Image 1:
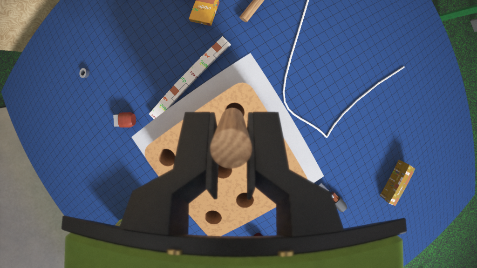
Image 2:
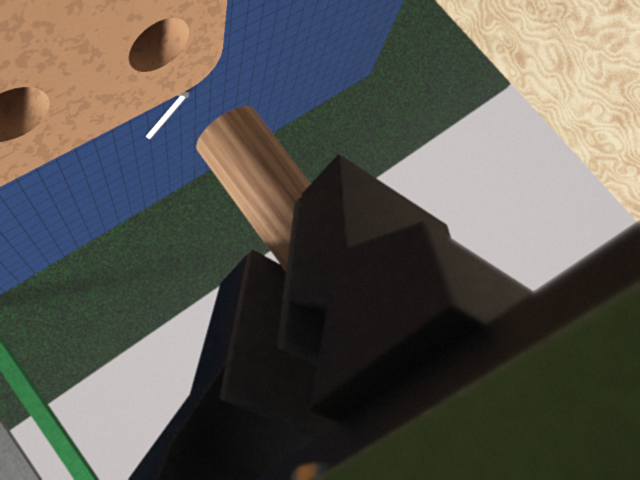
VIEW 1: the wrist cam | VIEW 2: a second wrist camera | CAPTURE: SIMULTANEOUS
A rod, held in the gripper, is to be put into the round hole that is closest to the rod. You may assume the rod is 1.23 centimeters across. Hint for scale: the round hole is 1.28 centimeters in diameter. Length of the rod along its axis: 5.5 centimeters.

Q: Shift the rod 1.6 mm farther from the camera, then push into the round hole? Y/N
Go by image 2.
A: No. Swing the rod's tail end 2.0° right, pivoting on its tip. Then make that move, and push it straight in.
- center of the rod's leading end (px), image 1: (232, 119)
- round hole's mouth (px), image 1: (234, 112)
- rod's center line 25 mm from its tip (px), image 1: (231, 128)
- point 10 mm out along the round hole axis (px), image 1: (234, 114)
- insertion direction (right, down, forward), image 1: [0.00, -0.20, 0.98]
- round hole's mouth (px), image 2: (159, 45)
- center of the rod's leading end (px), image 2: (226, 130)
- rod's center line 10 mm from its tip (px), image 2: (259, 174)
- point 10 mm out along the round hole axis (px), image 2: (191, 85)
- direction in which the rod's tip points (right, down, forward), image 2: [-0.59, -0.79, 0.16]
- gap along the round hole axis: 21.4 mm
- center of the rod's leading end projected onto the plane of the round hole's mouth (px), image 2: (155, 42)
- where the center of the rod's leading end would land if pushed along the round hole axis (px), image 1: (233, 114)
